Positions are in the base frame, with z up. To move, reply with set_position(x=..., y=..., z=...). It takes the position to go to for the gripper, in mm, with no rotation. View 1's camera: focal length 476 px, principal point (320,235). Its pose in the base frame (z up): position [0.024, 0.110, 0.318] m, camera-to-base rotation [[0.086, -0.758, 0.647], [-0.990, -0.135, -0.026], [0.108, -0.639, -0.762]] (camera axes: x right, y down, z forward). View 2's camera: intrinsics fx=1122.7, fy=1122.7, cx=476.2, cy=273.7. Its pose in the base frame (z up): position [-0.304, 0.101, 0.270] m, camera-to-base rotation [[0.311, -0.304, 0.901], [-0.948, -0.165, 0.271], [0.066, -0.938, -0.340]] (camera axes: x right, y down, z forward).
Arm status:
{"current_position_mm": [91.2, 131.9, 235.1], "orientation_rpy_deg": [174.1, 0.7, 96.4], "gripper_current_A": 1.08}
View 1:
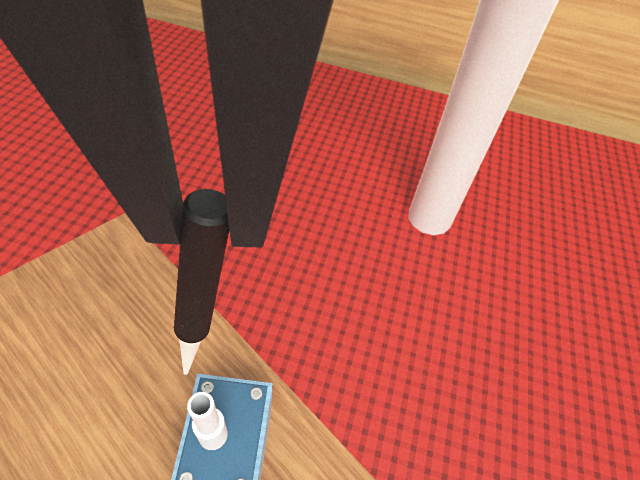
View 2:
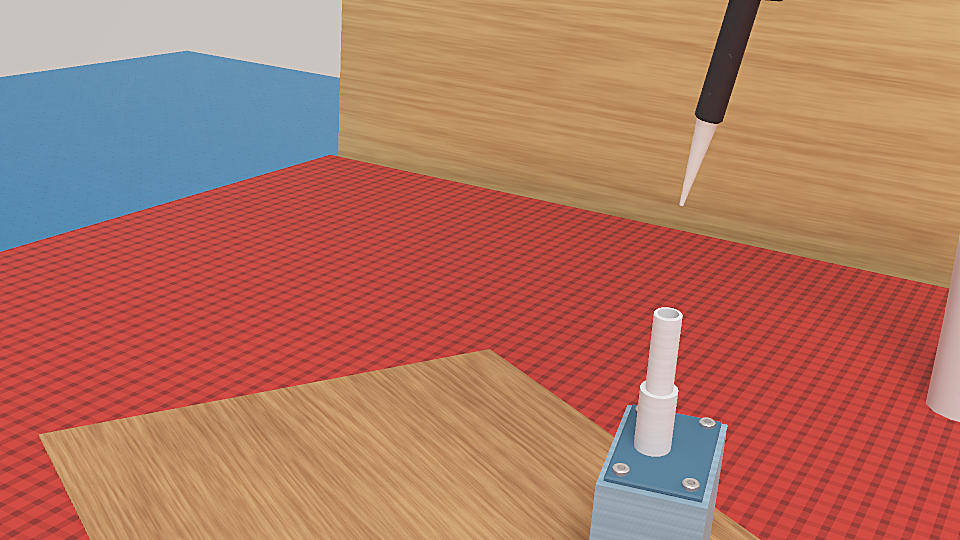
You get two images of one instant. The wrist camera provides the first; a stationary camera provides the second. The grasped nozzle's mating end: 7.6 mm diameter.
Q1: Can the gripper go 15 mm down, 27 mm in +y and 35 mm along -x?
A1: set_position(x=56.2, y=158.9, z=220.1)
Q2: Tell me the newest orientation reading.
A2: [174.1, 0.7, 96.4]
